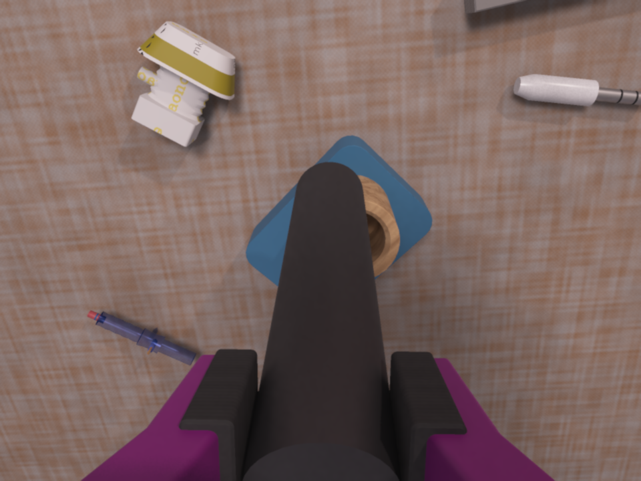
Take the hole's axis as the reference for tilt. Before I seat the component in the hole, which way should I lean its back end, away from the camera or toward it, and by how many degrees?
Toward the camera, by 5 degrees.

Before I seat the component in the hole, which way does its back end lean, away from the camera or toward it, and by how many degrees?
Away from the camera, by 5 degrees.

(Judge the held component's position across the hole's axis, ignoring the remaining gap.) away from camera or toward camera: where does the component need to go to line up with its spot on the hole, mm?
away from camera, 25 mm

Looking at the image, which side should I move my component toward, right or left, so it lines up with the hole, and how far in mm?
Right, 9 mm

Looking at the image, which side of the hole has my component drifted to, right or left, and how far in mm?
Left, 9 mm

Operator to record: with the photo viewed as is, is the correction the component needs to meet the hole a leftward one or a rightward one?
Rightward
